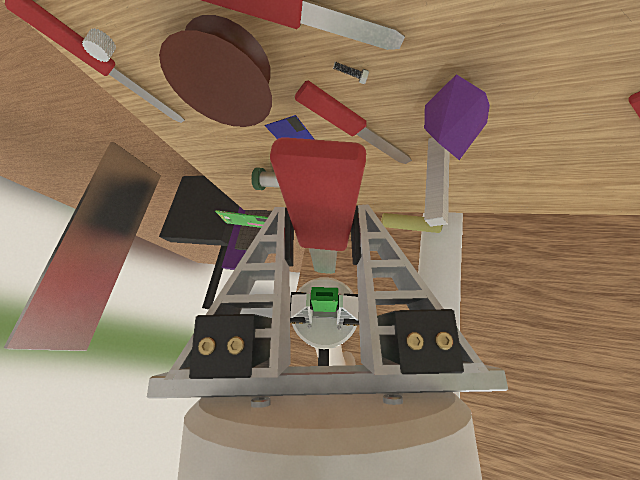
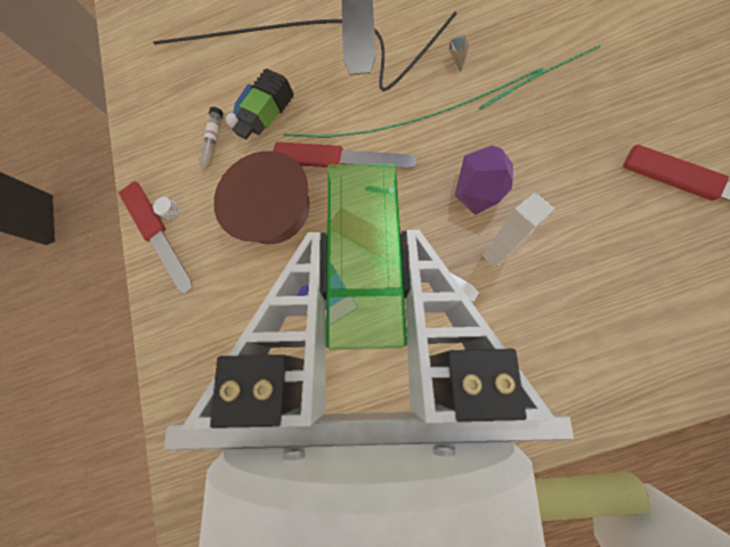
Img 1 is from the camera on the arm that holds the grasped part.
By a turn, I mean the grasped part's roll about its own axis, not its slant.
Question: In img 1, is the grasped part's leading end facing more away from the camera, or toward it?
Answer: Away
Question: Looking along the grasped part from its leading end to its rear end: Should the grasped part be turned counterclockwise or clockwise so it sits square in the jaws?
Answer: Clockwise
